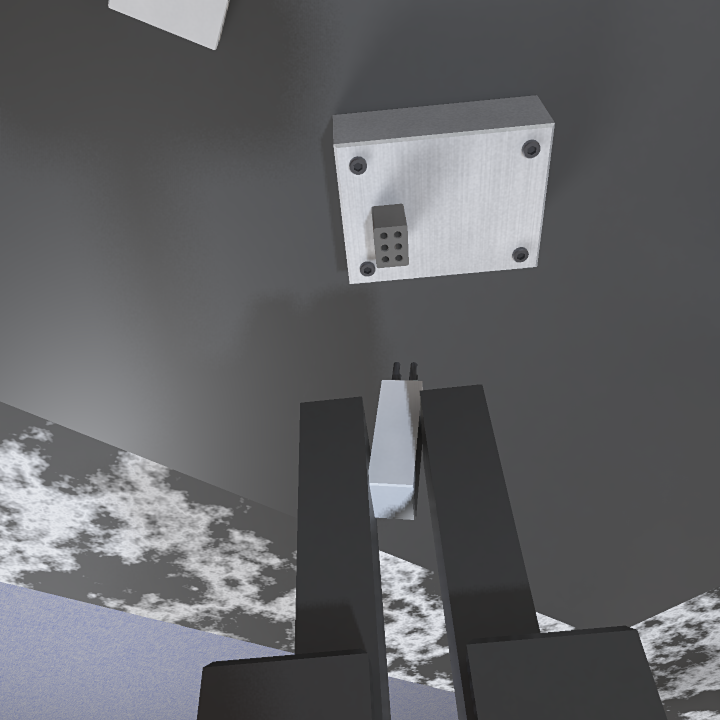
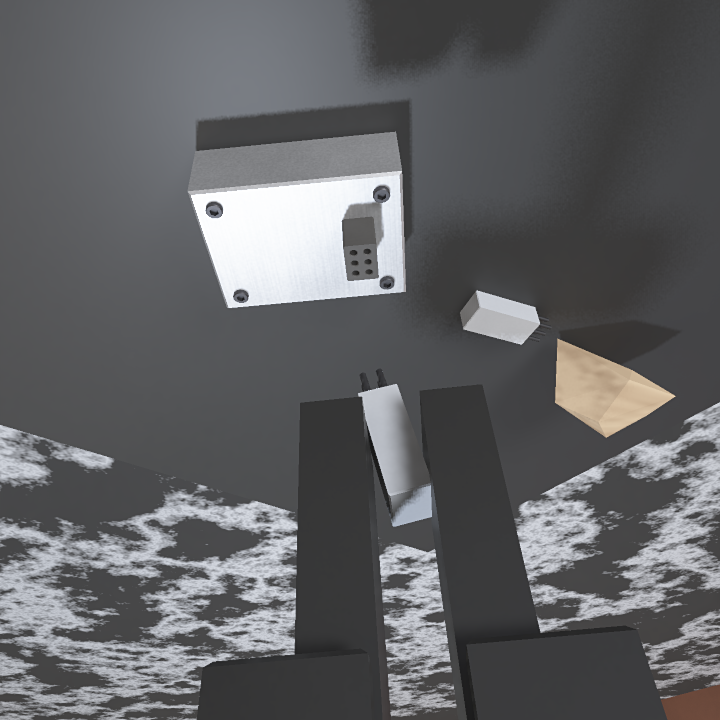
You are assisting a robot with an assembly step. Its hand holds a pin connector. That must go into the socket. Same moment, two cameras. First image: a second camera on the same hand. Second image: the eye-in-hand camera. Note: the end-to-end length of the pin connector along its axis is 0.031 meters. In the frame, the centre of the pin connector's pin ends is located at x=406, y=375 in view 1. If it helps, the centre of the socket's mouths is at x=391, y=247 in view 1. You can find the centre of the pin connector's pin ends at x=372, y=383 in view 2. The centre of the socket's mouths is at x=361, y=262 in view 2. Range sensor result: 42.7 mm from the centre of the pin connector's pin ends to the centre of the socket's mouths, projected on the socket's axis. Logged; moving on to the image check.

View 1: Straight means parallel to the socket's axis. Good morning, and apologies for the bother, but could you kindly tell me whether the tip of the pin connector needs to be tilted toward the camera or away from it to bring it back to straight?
Away

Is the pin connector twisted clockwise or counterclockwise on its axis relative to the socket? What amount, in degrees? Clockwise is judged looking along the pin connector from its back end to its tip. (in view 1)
Counterclockwise, 1.2°

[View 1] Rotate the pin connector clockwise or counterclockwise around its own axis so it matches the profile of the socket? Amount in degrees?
Clockwise, 1.2°

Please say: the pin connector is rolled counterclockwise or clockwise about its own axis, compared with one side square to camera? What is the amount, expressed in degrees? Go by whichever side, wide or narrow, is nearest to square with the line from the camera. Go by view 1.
Counterclockwise, 7.5°

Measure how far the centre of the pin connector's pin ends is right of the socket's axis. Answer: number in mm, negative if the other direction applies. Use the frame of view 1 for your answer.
-1

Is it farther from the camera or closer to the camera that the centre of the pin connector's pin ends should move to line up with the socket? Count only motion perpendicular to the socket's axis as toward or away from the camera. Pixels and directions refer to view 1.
Closer

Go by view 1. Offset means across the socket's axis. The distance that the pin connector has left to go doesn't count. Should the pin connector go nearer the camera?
Yes

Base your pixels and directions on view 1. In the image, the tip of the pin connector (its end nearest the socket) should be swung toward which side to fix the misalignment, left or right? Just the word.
left

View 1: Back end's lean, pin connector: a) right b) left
b
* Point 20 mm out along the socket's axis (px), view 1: x=398, y=294
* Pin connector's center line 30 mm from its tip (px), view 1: x=392, y=500
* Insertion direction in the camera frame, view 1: [-0.04, -0.68, 0.73]
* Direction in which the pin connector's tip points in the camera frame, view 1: [0.13, -0.73, 0.67]
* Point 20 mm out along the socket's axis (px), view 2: x=365, y=319
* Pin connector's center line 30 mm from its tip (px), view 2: x=411, y=503
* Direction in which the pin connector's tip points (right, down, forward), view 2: [-0.23, -0.70, 0.68]
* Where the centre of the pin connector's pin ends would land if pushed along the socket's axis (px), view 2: x=361, y=250
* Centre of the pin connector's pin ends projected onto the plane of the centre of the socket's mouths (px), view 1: x=391, y=261
